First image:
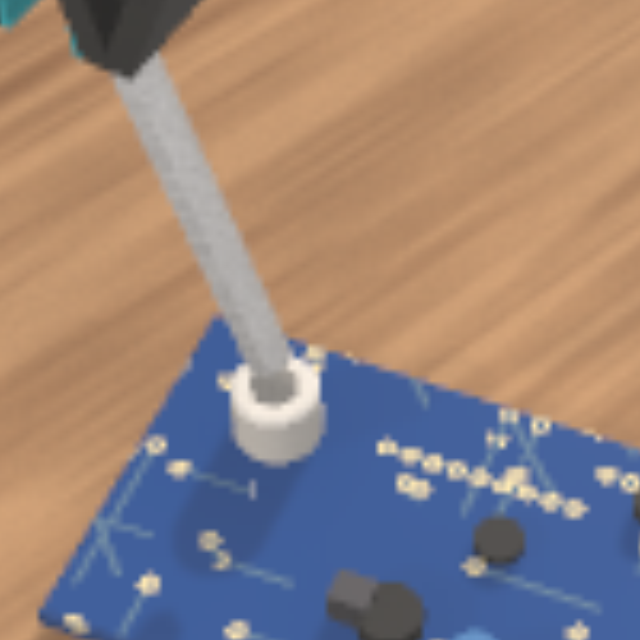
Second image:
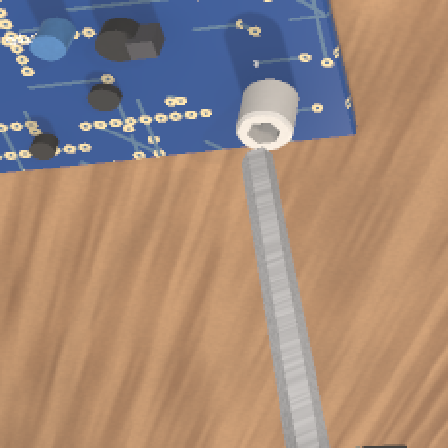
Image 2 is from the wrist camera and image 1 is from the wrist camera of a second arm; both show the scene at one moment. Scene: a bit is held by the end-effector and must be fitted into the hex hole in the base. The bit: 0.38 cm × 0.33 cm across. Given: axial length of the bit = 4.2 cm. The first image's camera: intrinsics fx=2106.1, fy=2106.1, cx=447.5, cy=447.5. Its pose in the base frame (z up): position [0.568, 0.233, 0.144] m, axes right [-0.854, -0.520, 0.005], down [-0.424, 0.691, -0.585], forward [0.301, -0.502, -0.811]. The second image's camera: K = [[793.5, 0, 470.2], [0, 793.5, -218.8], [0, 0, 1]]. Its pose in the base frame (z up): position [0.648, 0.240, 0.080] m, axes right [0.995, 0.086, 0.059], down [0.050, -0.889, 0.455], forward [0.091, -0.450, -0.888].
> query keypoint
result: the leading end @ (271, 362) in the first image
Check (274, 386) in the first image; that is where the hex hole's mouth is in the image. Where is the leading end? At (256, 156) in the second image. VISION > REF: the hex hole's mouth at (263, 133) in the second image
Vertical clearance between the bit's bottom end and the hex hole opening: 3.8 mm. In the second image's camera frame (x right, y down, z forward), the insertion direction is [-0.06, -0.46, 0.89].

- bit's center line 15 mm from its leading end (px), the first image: (206, 219)
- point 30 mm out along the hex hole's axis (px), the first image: (247, 124)
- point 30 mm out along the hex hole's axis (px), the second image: (210, 397)
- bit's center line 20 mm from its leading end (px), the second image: (284, 314)
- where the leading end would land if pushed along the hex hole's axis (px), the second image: (261, 131)
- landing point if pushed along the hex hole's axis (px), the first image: (274, 391)
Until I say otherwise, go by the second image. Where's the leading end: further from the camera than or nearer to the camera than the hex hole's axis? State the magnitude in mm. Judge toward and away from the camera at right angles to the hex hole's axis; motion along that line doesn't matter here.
0 mm
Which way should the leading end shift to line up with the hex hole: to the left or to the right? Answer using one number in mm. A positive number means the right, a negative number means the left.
0
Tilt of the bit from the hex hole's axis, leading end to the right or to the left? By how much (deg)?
18° left
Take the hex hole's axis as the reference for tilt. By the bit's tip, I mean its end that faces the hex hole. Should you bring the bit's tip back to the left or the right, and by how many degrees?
The right, 18°
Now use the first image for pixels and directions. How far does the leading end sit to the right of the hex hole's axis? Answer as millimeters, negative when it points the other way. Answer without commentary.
0
